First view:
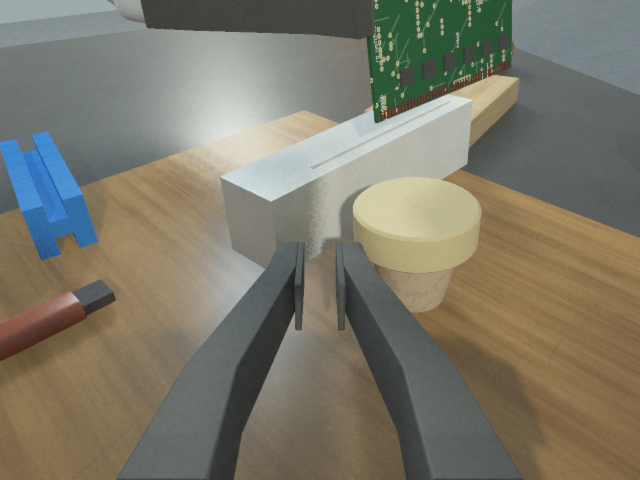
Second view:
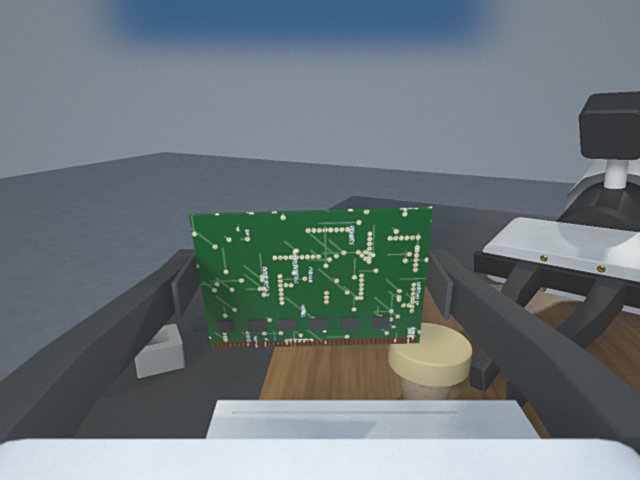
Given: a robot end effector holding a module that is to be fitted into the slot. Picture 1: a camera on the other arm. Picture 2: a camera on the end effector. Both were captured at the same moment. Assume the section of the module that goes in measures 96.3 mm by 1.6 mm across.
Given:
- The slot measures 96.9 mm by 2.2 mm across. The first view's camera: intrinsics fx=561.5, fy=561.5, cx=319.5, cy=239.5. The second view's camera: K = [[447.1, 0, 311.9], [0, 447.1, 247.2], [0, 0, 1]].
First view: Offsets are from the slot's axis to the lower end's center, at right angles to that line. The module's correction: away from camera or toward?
Away from the camera.
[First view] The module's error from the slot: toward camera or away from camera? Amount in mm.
Toward camera, 3.4 mm.
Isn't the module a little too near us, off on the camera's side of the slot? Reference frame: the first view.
Yes
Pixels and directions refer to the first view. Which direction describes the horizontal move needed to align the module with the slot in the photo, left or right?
Left
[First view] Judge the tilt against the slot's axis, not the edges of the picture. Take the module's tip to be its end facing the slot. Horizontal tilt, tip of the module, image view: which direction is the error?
Right
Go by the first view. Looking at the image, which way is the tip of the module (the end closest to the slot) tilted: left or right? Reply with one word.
right
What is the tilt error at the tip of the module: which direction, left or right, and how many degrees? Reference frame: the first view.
Right, 5°
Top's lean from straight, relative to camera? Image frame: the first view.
6° away from the camera.
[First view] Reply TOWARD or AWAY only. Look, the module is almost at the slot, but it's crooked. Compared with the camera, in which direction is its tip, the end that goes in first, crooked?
TOWARD
